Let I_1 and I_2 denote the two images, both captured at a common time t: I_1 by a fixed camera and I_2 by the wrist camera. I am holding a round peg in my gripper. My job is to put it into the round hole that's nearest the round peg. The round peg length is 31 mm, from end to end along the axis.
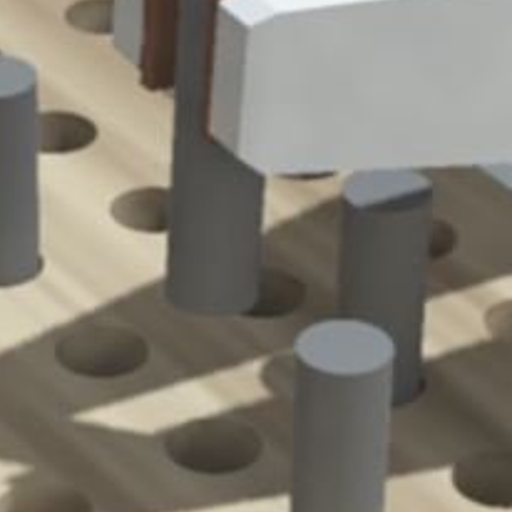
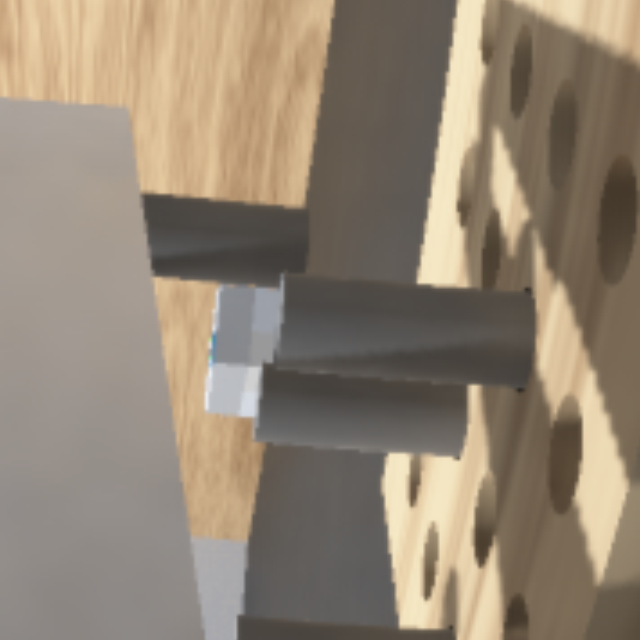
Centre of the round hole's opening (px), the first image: (213,445)
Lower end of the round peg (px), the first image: (211,293)
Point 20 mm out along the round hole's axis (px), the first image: (218,231)
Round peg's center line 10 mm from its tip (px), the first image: (218,177)
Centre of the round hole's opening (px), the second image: (491,254)
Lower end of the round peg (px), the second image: (302,249)
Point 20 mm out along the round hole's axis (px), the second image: (258,233)
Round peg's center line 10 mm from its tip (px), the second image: (187,238)
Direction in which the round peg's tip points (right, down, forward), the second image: [0.99, 0.10, -0.01]
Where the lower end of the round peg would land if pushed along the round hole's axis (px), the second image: (484,264)
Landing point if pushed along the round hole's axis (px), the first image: (207,464)
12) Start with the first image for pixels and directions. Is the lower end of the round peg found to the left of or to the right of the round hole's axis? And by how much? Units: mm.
0.5 mm left
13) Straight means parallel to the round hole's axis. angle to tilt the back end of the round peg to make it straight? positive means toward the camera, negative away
+3°
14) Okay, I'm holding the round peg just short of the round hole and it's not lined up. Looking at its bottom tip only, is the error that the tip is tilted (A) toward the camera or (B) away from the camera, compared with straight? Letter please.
A
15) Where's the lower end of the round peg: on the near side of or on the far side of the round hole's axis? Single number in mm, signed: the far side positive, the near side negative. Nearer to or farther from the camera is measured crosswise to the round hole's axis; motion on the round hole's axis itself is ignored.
-2.6
